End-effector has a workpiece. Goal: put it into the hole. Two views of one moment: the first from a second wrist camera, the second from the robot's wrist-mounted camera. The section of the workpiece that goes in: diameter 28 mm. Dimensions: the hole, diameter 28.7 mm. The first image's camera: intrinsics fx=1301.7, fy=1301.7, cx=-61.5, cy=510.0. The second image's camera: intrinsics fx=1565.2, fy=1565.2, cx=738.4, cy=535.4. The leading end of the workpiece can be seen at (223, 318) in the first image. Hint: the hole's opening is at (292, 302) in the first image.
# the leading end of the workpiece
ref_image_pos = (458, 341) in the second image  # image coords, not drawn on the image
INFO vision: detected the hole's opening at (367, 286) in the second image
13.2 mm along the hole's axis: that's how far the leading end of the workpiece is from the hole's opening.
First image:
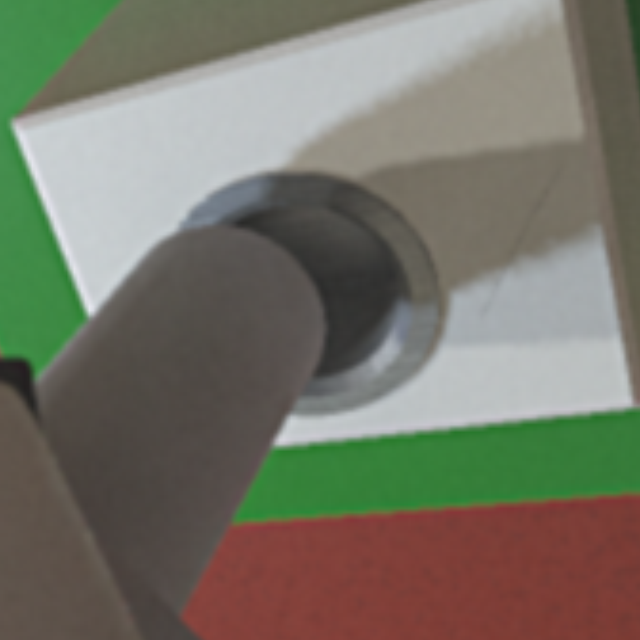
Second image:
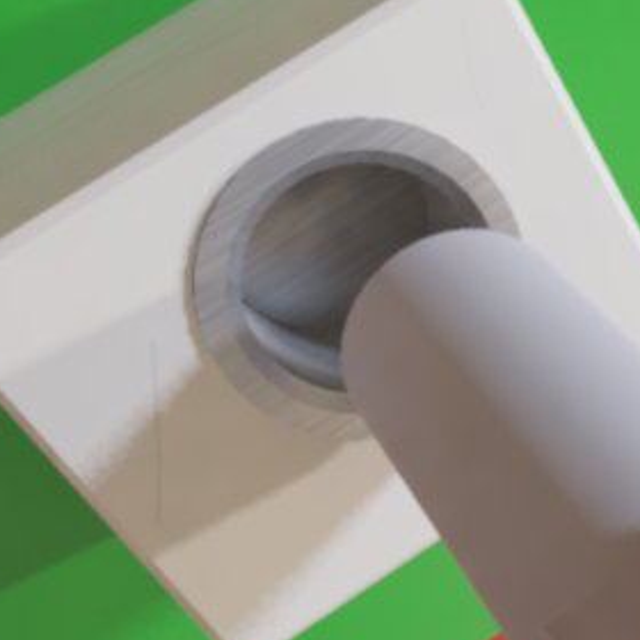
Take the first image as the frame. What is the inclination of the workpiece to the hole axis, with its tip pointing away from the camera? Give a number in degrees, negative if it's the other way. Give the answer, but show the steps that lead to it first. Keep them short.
Tip at (223, 318)
30 mm back along its center line: (148, 426)
If it were straight, that would be at (159, 445)
The difference has a component of 11.9 px toward the camera
At about 6.42 px/mm, that's 11.9 / 6.42 = 1.9 mm
Its rear end leans asin(1.9 / 30) = 4° that way, so its tip points away from the camera
=> 4

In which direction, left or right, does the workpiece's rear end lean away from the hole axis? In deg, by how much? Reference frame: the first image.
Left, 4°

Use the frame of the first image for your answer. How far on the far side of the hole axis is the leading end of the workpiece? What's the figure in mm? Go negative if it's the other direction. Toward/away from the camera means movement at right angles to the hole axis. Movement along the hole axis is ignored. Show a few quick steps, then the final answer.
The first image: tip at (223, 318), hole at (292, 302)
The second image: tip at (458, 341), hole at (367, 286)
Let g be the gap along the axis, d the offset away from the first image's camera, and s the offset to the right in the first image
s ≈ -7.7 mm
In the first image it looks 5.3 mm out along the axis: 0.53 g + 0.84 d + 0.03 s = 5.3
In the second image it looks 10.8 mm out along the axis: 0.37 g - 0.71 d - 0.6 s = 10.8
Solving: g = 13.3 mm, d = -1.8 mm
=> -1.8
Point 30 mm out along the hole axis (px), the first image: (240, 420)
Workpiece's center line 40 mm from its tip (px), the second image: (594, 506)
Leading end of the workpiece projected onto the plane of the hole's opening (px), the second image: (429, 305)
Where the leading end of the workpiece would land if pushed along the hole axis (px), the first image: (247, 271)

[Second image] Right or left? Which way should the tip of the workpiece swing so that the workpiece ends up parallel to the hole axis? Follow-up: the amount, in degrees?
Right, 3°

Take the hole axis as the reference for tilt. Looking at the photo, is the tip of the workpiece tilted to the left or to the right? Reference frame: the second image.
To the left.
